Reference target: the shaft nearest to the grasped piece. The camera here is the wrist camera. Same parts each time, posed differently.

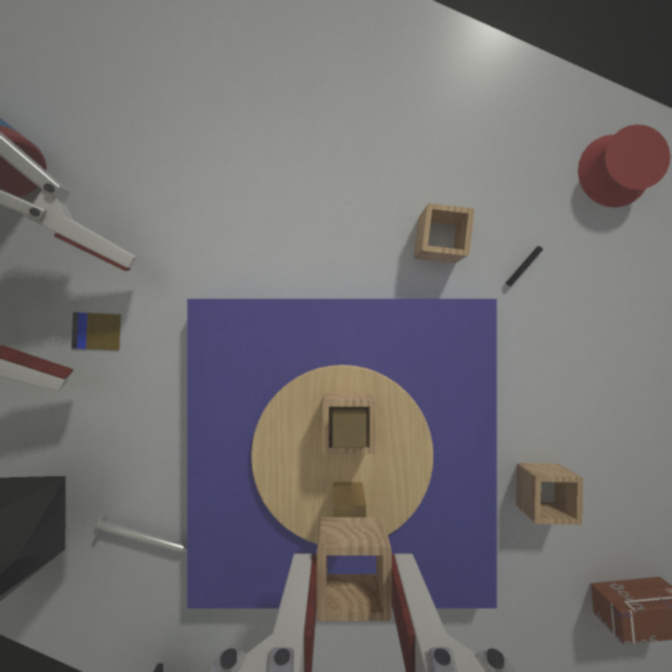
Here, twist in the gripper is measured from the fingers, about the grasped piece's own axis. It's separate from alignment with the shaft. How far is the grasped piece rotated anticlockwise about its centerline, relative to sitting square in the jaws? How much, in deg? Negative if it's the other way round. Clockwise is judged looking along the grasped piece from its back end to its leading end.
0
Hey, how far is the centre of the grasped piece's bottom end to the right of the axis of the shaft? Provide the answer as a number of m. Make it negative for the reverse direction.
0.0000
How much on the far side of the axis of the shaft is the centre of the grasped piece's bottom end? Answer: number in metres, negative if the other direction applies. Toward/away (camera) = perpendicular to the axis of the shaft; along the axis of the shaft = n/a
0.0000
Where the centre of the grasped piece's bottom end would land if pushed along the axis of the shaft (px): (349, 522)
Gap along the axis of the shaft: 0.0225 m

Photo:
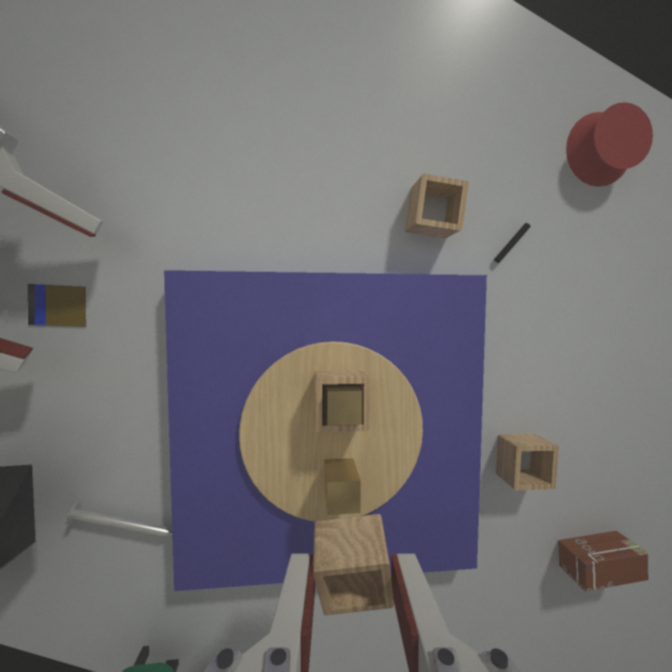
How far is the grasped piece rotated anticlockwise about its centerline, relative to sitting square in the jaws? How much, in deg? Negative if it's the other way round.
+8
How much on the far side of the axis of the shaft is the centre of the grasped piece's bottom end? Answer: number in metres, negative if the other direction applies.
+0.0060
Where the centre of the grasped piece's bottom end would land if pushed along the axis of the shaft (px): (344, 508)
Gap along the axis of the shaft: 0.0243 m

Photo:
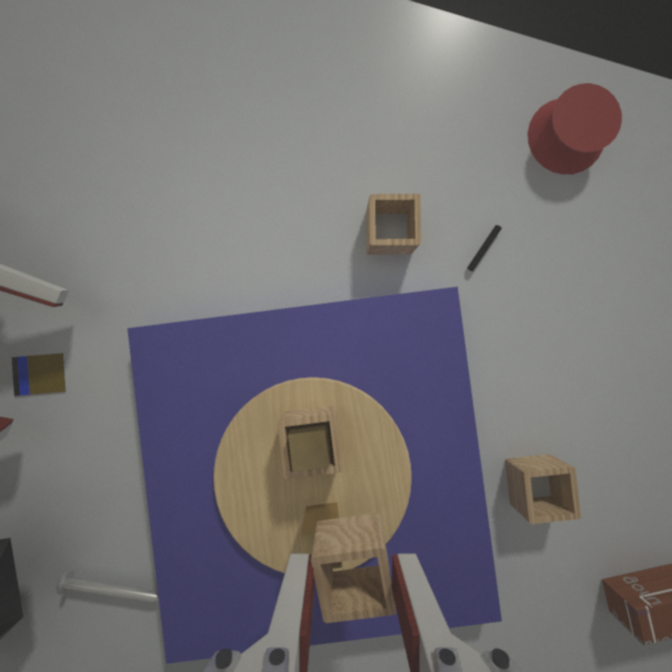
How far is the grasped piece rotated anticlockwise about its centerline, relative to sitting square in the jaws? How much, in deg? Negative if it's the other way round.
+10
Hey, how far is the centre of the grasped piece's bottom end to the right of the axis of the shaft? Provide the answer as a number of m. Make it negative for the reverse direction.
+0.0153
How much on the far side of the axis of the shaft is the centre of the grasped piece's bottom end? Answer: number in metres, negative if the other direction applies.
-0.0065
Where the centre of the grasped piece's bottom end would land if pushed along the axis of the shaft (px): (352, 538)
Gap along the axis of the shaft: 0.0060 m
